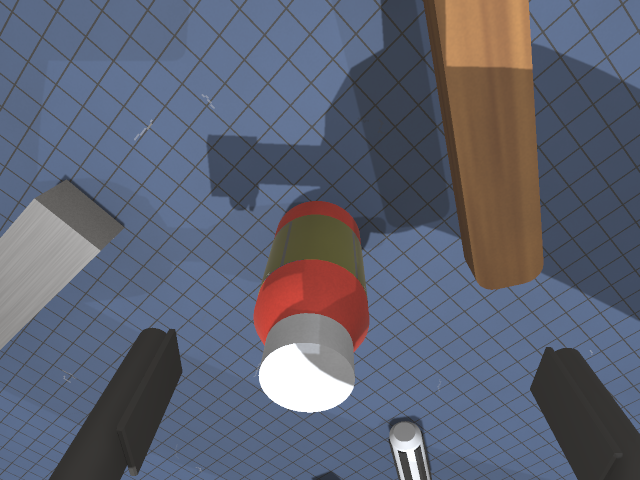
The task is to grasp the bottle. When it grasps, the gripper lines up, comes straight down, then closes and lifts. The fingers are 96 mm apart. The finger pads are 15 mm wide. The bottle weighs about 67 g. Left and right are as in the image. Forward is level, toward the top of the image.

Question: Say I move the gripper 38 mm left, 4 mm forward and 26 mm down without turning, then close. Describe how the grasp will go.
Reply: It slips out as the fingers close.

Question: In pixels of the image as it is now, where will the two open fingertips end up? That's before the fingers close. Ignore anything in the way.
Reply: [87, 280] and [383, 294]

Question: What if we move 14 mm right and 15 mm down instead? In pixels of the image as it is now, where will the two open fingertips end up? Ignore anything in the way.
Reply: [242, 315] and [562, 330]
